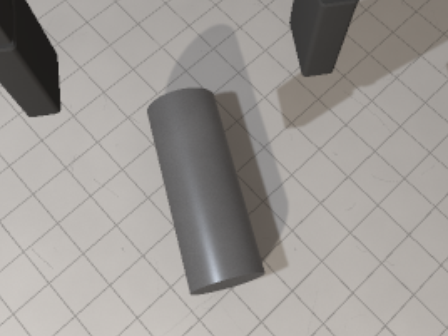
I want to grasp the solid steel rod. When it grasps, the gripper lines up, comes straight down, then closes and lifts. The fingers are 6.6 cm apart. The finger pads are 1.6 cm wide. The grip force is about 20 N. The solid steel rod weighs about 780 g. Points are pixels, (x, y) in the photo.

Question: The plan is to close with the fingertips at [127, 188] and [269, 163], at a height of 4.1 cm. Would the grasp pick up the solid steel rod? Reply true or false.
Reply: false
